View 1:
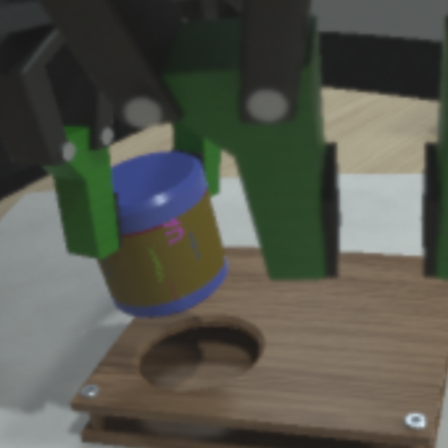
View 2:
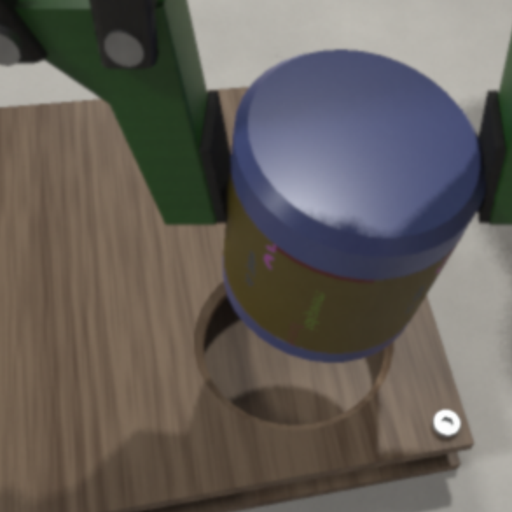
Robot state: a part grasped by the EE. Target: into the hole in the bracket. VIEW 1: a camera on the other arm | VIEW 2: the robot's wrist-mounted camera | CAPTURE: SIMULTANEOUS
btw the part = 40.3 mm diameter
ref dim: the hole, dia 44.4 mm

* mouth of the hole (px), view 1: (198, 350)
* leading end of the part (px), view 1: (171, 284)
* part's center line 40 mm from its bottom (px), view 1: (137, 179)
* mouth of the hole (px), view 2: (295, 337)
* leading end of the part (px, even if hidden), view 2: (321, 277)
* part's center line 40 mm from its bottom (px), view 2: (366, 140)
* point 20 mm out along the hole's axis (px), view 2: (296, 291)
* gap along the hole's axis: 29.0 mm
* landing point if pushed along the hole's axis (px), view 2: (316, 347)
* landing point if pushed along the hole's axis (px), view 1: (184, 356)
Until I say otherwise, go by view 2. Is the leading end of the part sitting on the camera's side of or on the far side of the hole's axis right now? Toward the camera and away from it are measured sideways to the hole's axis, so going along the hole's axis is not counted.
camera's side
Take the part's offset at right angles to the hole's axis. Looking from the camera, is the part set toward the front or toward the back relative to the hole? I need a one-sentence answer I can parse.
It is set toward the front.
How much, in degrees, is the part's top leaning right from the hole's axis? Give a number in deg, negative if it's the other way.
+7
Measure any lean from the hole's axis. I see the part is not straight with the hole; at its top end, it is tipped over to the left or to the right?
It is tipped to the right.
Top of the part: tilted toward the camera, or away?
Toward
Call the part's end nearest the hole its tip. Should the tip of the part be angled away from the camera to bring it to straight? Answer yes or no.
no
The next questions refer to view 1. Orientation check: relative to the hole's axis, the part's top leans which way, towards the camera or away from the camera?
towards
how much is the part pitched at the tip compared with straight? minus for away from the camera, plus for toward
-4°
